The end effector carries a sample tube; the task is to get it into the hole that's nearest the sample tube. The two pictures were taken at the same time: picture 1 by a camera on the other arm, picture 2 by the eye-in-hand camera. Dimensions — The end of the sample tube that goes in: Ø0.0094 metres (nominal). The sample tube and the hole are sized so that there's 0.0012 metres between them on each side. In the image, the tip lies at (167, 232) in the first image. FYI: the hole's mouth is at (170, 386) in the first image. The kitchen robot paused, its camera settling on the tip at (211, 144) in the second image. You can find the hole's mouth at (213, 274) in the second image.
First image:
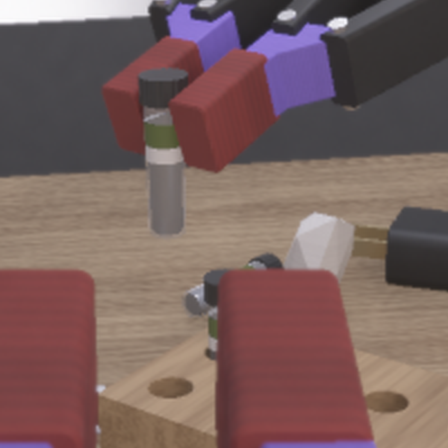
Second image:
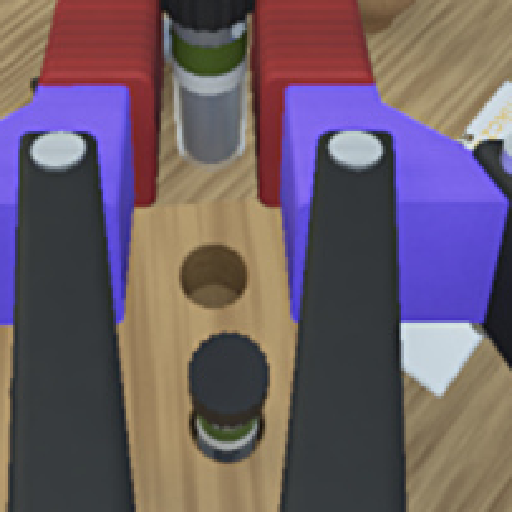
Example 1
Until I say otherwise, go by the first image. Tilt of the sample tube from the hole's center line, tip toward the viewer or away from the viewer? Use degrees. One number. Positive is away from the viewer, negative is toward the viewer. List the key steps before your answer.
If it were straight, the sample tube would be seen about 69° from end-on
It's seen about 68° from end-on
Its rear end leans 69 - 68 = 1° toward the viewer, so its tip points away from the viewer
So: 1
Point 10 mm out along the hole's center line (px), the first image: (169, 352)
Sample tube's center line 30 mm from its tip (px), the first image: (164, 114)
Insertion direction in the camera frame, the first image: [0.03, 0.89, 0.45]
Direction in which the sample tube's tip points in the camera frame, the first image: [0.02, 0.89, 0.46]
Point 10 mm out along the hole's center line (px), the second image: (214, 248)
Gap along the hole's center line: 43.0 mm
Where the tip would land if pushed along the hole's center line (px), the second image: (211, 276)
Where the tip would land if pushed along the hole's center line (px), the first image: (172, 387)

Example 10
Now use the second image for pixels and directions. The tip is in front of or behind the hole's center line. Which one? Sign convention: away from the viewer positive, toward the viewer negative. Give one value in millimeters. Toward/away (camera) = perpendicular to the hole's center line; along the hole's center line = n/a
-0.3

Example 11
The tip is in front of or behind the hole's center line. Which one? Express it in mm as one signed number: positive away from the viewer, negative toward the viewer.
-0.3
